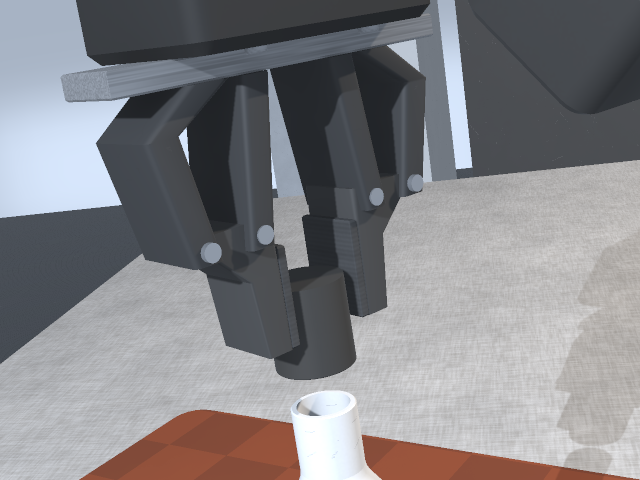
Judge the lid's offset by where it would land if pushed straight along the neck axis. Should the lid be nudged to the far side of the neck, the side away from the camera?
No
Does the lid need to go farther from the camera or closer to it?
Closer to the camera, by 4 mm.
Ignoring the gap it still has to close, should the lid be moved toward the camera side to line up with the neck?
Yes
